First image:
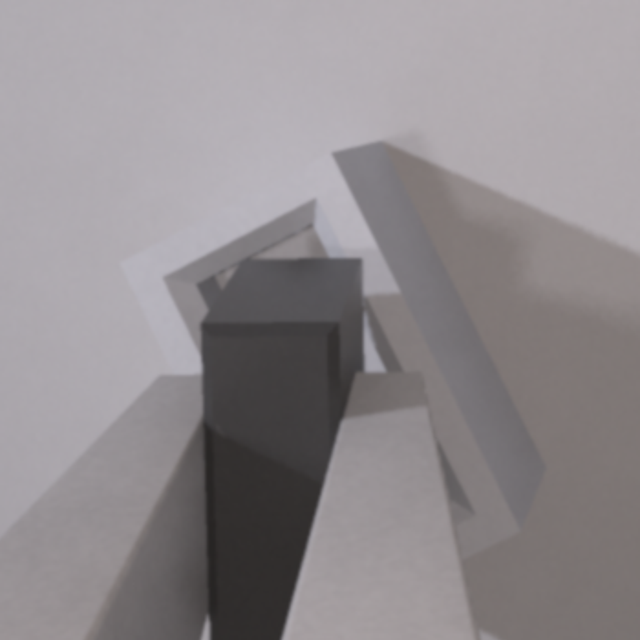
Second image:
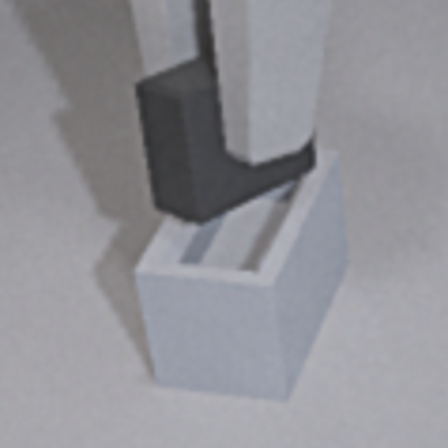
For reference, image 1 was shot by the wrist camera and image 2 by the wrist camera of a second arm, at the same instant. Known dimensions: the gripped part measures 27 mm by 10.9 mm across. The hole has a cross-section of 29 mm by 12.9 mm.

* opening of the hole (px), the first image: (316, 394)
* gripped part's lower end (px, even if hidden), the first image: (307, 399)
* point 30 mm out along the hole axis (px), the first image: (226, 471)
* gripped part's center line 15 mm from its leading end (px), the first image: (285, 457)
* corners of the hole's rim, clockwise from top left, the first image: (189, 287), (307, 225), (447, 505), (326, 565)
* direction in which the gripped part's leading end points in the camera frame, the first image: [0.00, -0.09, 1.00]
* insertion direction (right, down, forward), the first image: [0.12, 0.03, 0.99]
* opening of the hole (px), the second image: (240, 208)
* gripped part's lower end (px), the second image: (237, 192)
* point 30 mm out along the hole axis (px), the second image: (217, 50)
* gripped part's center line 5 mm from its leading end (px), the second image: (234, 164)
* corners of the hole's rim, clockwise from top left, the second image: (231, 157), (302, 164), (250, 263), (174, 255)
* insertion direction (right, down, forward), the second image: [0.04, 0.76, 0.65]
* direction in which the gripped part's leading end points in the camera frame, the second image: [0.06, 0.86, 0.51]
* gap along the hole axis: 3.5 mm
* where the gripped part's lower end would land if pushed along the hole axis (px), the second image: (240, 209)
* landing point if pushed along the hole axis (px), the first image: (315, 392)

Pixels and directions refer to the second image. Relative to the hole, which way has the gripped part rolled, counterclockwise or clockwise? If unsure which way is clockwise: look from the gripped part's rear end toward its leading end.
clockwise

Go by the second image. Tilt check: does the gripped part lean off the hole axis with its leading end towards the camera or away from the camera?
towards

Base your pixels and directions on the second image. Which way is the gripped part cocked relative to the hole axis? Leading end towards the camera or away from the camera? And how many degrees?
towards, 10 degrees
